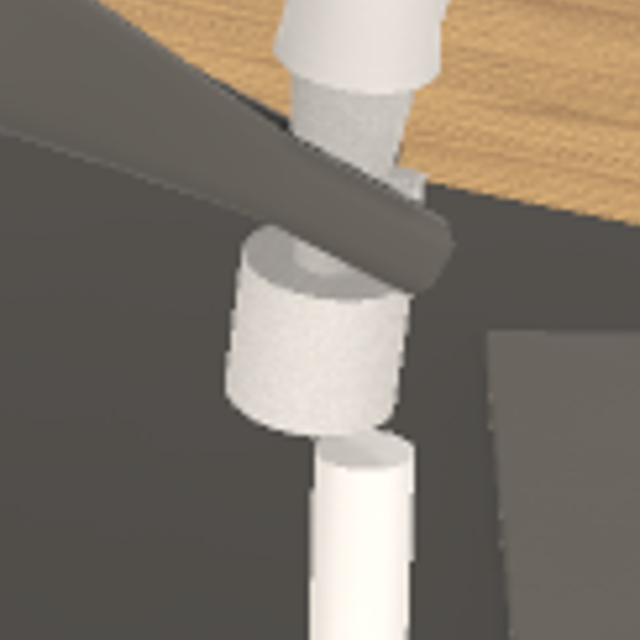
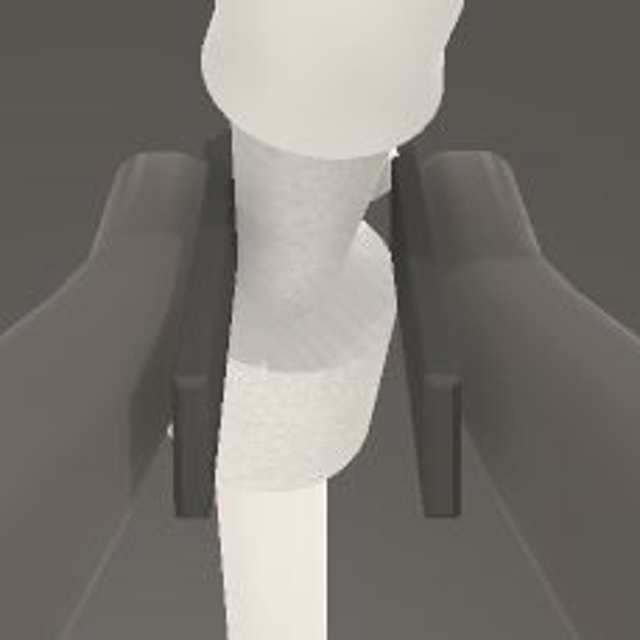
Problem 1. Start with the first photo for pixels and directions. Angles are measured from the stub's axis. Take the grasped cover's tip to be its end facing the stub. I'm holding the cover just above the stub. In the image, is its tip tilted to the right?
No

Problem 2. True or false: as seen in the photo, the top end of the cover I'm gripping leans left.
False

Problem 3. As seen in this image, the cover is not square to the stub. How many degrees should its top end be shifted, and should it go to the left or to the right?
6 degrees, to the left

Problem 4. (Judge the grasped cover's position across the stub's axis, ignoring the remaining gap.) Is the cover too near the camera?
Yes

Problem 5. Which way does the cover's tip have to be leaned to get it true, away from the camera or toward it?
Toward

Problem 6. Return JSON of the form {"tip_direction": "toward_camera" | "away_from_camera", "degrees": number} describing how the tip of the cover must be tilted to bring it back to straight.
{"tip_direction": "toward_camera", "degrees": 5}

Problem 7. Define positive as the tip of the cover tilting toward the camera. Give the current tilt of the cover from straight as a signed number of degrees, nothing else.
-5

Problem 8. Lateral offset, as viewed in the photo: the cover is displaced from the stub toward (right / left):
Left

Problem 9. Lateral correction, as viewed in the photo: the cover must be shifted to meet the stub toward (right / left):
Right

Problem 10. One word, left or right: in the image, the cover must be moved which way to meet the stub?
right
